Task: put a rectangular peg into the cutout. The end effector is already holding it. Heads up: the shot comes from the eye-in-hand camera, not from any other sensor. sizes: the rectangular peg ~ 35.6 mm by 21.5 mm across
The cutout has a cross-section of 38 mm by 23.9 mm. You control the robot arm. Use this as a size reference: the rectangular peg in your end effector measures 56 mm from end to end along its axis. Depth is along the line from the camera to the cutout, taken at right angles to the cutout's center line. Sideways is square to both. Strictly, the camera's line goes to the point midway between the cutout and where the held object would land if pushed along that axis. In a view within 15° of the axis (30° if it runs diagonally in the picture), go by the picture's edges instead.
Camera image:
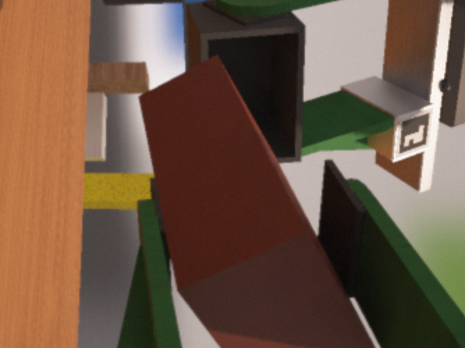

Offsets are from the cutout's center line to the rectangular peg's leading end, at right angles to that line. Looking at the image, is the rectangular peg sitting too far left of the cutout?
Yes
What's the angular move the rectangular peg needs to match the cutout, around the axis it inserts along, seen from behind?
26 degrees clockwise
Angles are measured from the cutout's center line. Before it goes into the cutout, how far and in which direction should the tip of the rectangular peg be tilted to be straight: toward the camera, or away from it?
5° away from the camera
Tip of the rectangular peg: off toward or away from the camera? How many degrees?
Toward, 5°
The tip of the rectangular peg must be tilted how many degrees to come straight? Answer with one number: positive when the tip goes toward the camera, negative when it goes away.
-5°
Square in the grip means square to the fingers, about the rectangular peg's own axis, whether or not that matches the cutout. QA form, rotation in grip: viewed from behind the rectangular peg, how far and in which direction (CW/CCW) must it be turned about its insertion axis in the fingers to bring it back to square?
26° CW
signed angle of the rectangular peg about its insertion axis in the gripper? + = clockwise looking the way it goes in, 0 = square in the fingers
-26°
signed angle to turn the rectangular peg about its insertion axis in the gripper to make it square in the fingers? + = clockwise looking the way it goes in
+26°
